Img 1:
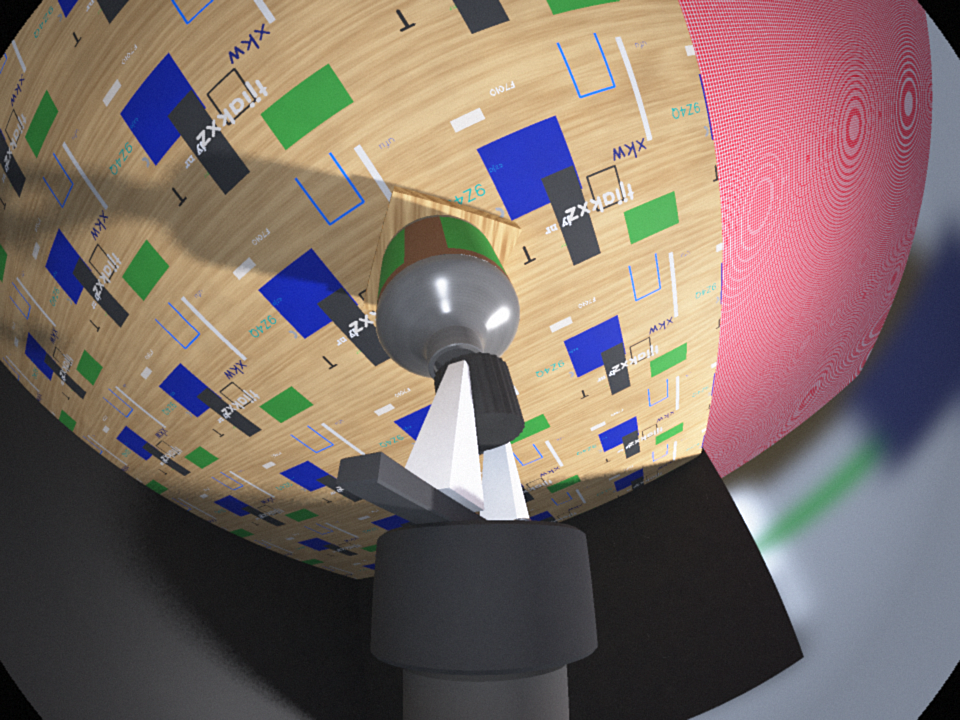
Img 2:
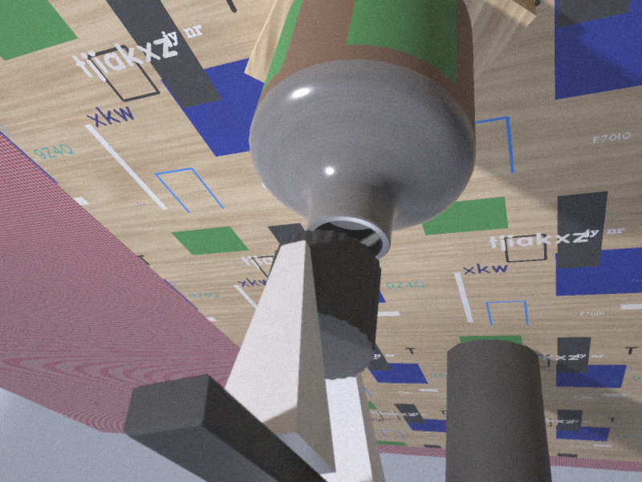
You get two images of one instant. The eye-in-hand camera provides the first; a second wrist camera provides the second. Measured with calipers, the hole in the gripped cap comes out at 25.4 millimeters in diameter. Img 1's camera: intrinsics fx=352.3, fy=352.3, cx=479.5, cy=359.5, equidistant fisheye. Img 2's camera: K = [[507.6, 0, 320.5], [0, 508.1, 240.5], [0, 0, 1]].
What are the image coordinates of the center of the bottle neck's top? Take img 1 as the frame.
[457, 367]
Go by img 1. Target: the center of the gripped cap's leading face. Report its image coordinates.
[471, 377]
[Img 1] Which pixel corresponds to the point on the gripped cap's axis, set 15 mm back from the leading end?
[478, 409]
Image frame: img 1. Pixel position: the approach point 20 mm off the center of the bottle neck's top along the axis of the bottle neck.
[465, 403]
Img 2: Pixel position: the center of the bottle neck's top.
[347, 242]
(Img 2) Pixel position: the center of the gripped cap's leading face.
[326, 268]
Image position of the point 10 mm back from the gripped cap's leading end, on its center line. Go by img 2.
[321, 297]
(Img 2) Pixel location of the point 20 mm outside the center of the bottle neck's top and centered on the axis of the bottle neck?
[337, 305]
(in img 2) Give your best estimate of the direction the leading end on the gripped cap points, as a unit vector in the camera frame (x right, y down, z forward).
[0.15, -0.71, 0.69]
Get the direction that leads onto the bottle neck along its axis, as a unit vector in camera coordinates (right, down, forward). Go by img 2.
[0.15, -0.82, 0.56]
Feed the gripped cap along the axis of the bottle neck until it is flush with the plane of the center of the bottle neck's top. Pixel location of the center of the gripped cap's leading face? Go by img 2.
[331, 242]
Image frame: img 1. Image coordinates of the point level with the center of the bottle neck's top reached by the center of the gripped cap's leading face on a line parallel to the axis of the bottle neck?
[468, 362]
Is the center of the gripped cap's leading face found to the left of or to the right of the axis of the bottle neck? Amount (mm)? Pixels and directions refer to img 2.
4 mm left
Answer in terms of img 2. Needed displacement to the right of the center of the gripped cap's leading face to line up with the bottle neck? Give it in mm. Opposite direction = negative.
+4
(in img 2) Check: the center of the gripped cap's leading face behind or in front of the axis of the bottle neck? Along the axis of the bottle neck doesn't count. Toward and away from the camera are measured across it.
Behind
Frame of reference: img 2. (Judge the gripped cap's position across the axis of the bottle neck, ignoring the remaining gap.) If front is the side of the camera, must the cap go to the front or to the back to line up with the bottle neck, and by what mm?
To the front, 2 mm.
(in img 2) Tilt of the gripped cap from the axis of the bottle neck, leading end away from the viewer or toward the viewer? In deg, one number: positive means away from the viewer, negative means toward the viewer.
+9
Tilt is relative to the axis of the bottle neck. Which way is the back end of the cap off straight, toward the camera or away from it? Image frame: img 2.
Toward the camera, by 9°.
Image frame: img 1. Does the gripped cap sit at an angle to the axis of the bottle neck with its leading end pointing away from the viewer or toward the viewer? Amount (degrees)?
9° toward
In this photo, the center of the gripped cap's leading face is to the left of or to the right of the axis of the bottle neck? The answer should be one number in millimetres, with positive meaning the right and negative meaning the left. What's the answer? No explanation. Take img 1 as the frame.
+5
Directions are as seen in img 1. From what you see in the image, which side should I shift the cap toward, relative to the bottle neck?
The left
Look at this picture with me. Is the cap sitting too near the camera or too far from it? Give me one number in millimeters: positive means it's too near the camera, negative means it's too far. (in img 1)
+1 mm
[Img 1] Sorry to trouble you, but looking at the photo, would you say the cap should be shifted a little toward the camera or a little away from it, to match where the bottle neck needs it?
away
